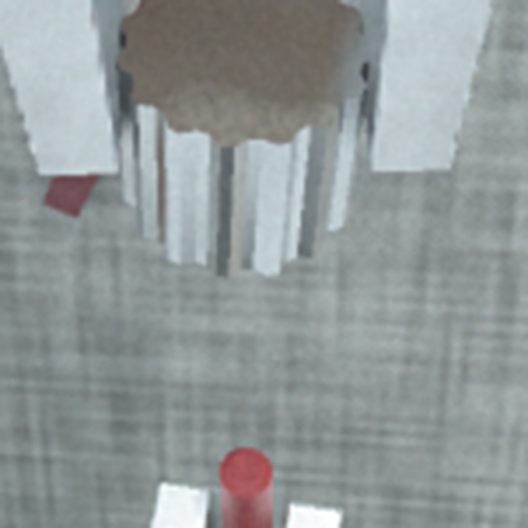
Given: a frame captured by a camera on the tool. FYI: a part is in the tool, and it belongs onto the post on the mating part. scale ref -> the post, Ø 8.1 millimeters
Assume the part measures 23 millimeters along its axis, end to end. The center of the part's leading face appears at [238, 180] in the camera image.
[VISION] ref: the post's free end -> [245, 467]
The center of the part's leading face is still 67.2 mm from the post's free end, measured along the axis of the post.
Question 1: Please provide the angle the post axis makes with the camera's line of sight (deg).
26
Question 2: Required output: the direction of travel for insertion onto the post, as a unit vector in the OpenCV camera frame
[0.01, 0.67, 0.75]
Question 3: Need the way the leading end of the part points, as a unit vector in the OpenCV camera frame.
[-0.04, 0.66, 0.75]
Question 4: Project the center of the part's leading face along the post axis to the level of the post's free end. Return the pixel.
[244, 451]
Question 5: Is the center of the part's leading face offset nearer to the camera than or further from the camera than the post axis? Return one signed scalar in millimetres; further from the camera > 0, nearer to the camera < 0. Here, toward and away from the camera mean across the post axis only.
2
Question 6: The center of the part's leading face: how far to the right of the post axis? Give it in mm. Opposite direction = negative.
0
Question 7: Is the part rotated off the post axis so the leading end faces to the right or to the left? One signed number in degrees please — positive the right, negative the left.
-2
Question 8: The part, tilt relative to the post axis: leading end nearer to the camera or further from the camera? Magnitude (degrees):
0°
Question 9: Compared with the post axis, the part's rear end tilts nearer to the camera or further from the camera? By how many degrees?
0°
